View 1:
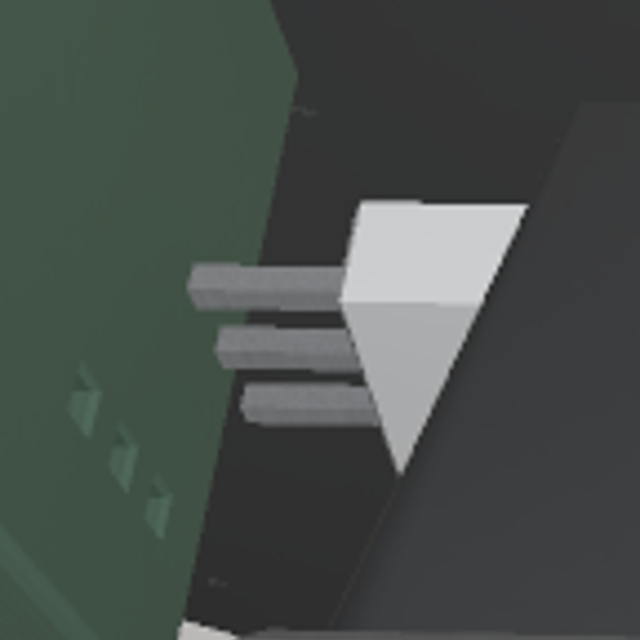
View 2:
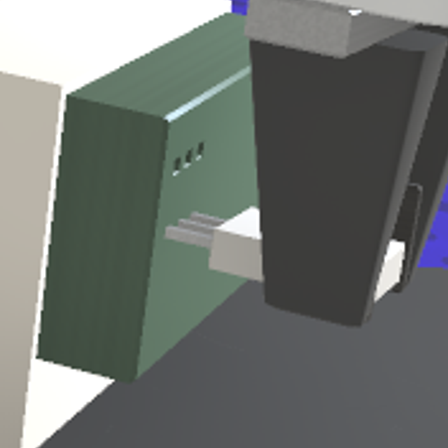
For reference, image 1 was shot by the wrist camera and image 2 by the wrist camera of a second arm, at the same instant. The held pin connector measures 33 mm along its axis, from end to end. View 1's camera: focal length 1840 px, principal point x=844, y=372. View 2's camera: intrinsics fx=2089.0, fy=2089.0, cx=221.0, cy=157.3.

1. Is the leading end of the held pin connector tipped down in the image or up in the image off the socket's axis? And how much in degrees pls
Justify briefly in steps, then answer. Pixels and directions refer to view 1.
Leading end at x=222, y=347
10 mm back along its center line: x=417, y=351
If it were straight, that would be at x=416, y=348
The difference has a component of 2.9 px down in the image
At about 19.5 px/mm, that's 2.9 / 19.5 = 0.1 mm
Its back end leans asin(0.1 / 10) = 1° that way, so its leading end points up in the image
Answer: 1° up
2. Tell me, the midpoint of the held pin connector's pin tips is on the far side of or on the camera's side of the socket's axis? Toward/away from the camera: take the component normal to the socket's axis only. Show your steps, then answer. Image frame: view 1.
View 1: leading end at x=222, y=347, socket at x=124, y=455
View 2: leading end at x=179, y=224, socket at x=188, y=158
Let g be the gap along the axis, d the offset away from view 1's camera, and s the offset downward in view 1
s ≈ -5.3 mm
In view 1 it looks 4.6 mm out along the axis: 0.93 g + 0.37 d + 0.01 s = 4.6
In view 2 it looks 10.0 mm across the axis (down is positive): 0.75 d - 0.66 s = 10.0
Solving: g = 1.6 mm, d = 8.7 mm
Answer: far side
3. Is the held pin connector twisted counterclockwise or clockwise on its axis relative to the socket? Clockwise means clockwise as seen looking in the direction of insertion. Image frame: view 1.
clockwise
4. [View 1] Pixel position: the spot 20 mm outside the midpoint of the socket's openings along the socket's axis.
x=553, y=458
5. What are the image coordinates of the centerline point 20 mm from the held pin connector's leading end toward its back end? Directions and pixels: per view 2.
x=304, y=254
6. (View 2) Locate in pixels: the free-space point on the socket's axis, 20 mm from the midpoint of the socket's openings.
x=313, y=187
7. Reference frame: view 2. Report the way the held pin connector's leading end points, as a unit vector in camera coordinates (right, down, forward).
[-0.93, -0.21, 0.30]
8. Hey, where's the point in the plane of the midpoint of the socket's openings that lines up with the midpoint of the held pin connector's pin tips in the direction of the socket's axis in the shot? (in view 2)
x=170, y=222
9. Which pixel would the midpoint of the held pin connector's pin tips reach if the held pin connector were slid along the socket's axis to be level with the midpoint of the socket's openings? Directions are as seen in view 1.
x=192, y=347
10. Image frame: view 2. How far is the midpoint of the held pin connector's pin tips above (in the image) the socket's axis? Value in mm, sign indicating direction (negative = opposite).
-10.1
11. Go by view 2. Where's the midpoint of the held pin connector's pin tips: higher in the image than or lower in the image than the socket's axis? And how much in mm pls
10.1 mm lower
